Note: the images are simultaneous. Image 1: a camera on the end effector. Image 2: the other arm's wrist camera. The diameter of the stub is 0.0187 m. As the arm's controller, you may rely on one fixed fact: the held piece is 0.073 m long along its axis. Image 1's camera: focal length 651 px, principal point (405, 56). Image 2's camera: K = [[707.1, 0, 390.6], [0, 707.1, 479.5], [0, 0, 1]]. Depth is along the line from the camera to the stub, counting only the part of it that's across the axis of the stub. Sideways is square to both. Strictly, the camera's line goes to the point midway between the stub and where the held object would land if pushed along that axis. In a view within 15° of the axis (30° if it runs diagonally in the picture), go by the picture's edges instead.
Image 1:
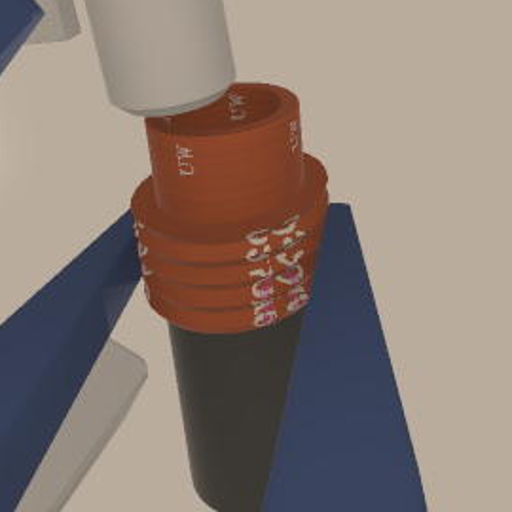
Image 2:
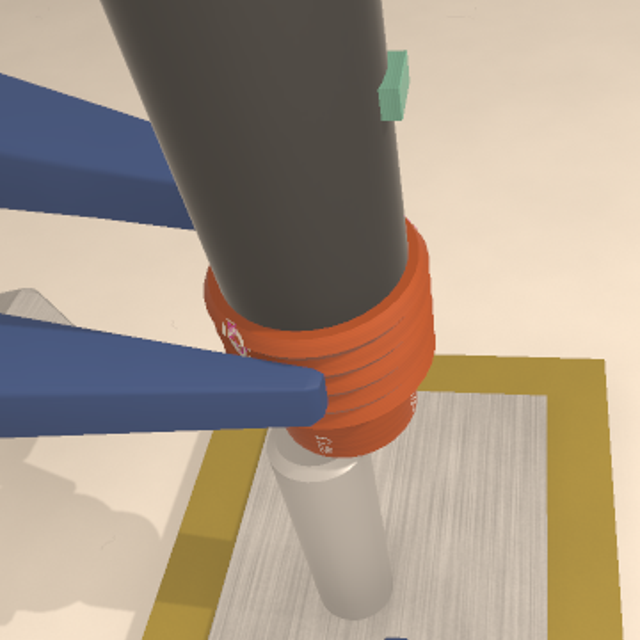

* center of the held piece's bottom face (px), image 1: (223, 106)
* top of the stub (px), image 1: (177, 97)
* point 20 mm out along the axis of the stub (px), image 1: (201, 211)
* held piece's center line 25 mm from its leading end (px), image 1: (238, 239)
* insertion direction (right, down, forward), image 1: [-0.09, -0.95, -0.30]
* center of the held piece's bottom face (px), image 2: (348, 401)
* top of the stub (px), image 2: (315, 433)
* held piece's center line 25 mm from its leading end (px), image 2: (322, 298)
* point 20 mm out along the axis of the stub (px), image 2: (293, 353)
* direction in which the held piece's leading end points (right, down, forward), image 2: [0.11, 0.52, 0.85]
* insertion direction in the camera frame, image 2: [0.08, 0.58, 0.81]
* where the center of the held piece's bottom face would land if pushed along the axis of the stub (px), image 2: (351, 416)
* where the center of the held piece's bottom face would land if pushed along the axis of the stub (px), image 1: (219, 82)

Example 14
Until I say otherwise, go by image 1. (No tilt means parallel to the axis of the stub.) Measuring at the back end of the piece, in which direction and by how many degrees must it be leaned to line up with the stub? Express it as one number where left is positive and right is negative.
-4°

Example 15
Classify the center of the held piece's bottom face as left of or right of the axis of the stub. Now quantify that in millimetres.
7 mm right

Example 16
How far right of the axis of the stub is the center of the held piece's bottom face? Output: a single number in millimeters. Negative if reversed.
7

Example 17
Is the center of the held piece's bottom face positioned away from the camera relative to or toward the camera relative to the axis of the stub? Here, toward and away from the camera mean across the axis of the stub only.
away

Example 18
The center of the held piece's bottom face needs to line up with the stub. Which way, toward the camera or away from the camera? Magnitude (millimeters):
3 mm toward
